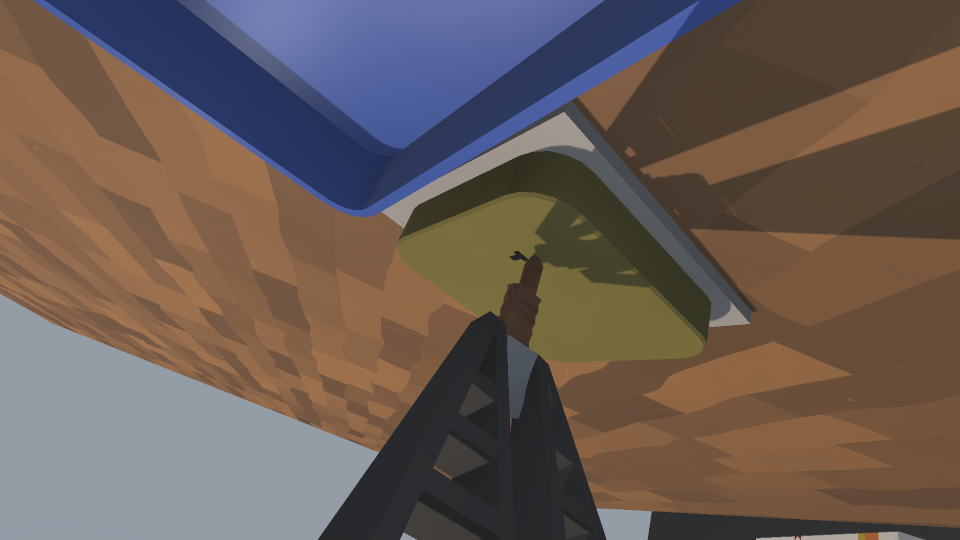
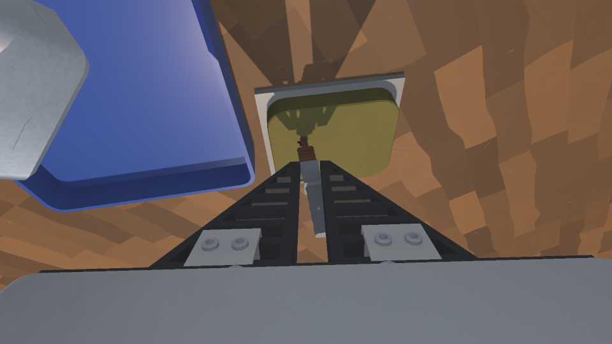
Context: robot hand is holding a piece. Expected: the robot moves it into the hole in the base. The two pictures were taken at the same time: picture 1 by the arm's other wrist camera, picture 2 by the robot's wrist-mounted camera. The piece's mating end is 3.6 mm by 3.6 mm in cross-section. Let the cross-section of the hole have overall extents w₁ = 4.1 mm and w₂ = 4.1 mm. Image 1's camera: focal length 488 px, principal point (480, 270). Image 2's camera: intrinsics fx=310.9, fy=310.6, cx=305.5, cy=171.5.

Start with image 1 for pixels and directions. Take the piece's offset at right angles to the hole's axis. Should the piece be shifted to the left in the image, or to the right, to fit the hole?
It should be shifted to the left.
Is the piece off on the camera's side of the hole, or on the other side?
the camera's side
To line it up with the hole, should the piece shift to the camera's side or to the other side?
the other side
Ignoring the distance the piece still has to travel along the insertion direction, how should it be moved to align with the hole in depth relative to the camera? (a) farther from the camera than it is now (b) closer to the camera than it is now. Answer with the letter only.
a
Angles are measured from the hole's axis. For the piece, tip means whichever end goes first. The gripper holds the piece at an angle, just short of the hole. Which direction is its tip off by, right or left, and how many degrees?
Left, 2.3 degrees
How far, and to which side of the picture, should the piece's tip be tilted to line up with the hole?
2.3° to the right
